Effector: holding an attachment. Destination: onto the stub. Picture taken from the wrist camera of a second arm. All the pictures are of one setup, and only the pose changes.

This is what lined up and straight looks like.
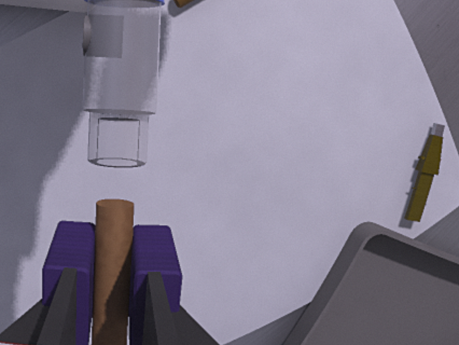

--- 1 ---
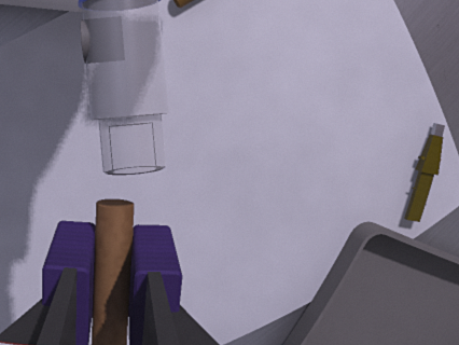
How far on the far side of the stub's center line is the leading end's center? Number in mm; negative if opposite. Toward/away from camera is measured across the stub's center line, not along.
-6.1
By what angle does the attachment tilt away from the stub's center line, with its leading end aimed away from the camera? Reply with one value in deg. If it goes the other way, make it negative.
-3
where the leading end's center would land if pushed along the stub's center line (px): (132, 211)

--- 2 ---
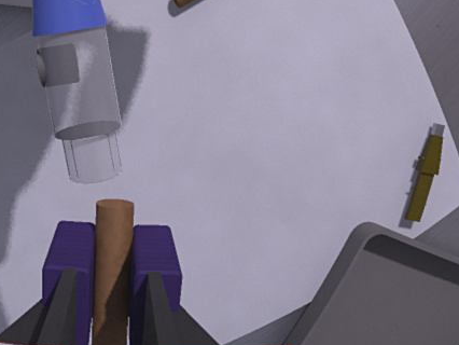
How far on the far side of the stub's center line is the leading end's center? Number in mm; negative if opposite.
10.6
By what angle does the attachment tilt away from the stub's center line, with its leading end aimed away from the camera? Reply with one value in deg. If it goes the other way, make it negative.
8
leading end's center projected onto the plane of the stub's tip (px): (95, 191)

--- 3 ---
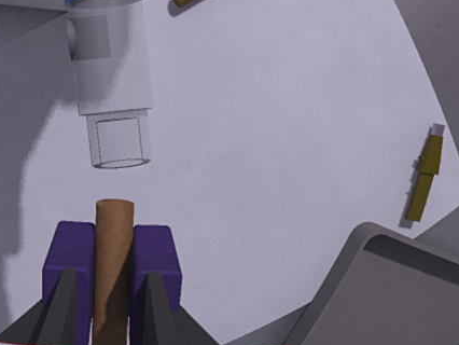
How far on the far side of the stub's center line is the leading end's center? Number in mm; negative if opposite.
-2.4
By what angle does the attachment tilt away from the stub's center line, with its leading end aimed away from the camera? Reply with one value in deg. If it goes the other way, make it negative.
-2
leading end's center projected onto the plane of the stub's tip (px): (120, 206)

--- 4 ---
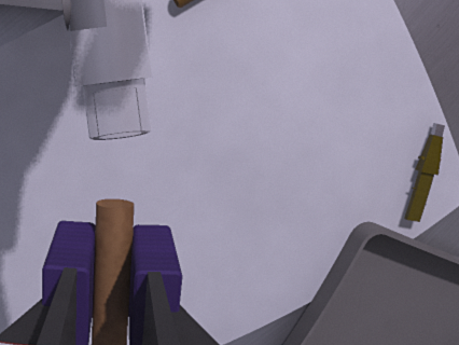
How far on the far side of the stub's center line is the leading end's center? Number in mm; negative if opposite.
-4.6
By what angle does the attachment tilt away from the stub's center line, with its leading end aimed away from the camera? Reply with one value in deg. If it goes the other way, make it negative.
-1
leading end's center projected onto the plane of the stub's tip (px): (117, 209)

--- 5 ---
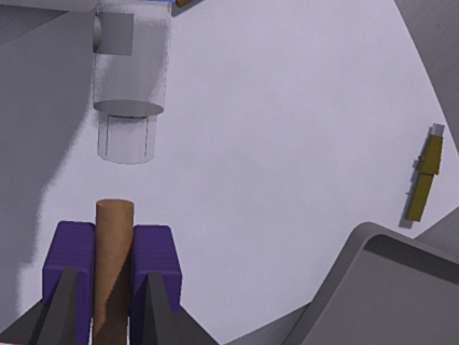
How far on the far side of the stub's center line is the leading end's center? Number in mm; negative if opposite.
4.6
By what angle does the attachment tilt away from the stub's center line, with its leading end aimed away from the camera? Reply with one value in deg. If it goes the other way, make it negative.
10
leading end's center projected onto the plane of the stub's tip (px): (123, 198)

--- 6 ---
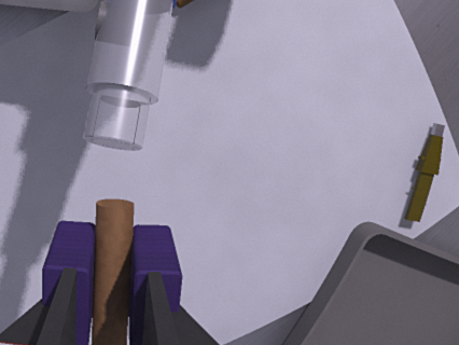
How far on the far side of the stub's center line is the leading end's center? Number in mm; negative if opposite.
-2.0
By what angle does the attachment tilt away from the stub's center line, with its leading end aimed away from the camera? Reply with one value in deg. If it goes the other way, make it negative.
-17
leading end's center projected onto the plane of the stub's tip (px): (109, 205)

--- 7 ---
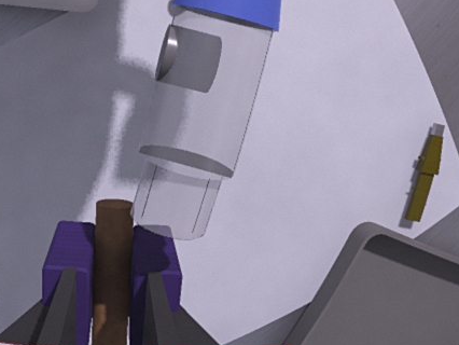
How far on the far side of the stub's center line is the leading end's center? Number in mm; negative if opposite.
-24.9
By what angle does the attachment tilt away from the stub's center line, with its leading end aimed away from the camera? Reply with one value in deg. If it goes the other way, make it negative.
6
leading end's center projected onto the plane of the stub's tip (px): (166, 243)
